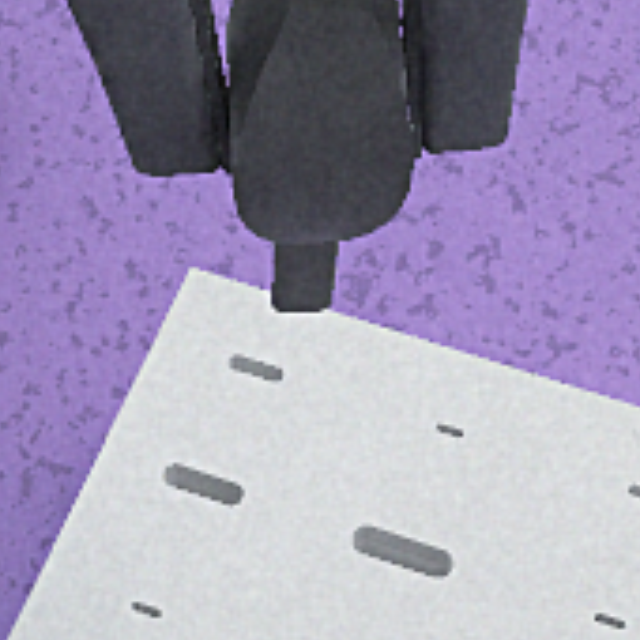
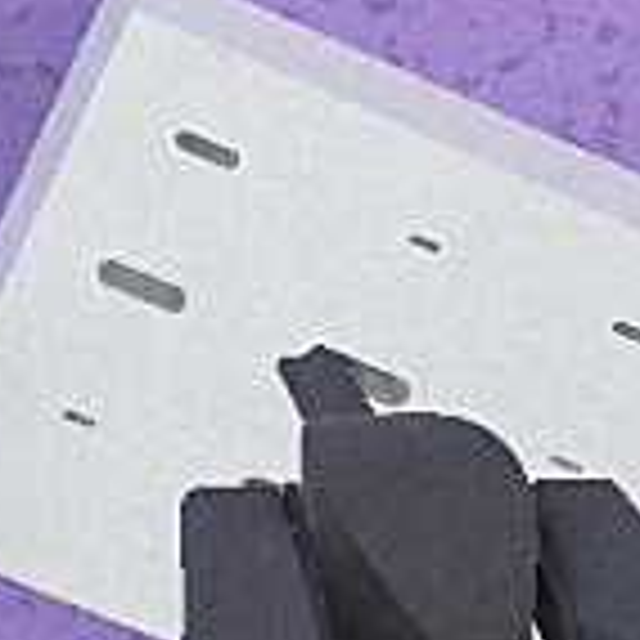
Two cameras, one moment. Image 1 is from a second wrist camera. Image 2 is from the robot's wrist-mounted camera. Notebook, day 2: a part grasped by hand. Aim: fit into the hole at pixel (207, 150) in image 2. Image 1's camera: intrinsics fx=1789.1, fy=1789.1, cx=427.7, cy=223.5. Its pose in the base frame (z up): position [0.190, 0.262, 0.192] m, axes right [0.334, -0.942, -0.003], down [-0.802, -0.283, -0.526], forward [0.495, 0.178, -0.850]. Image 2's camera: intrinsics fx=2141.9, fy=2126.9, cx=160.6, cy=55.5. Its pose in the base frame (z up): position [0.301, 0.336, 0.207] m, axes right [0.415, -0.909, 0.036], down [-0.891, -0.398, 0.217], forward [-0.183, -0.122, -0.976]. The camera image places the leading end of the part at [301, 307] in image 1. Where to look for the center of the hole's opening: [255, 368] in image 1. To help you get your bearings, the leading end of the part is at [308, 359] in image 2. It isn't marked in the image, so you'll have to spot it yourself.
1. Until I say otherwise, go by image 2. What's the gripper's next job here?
Tilt the part's rear end 5° left and 3° to the near side, pivoting on its tip. Turn it 25° clockwise, as seen from its rear end. Move the part 3.6 mm left and 10.0 mm to the near side. Then slide it straight in.

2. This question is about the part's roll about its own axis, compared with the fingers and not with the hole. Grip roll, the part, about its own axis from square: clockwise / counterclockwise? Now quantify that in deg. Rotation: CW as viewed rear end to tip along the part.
0°
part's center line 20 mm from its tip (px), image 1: [311, 186]
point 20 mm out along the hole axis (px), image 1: [237, 268]
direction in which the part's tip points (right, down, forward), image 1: [-0.10, 0.50, 0.86]
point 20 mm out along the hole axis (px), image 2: [222, 217]
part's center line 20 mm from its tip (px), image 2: [370, 476]
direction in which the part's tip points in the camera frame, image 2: [-0.13, -0.25, 0.96]
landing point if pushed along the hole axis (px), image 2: [275, 247]
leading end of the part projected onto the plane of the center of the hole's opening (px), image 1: [319, 442]
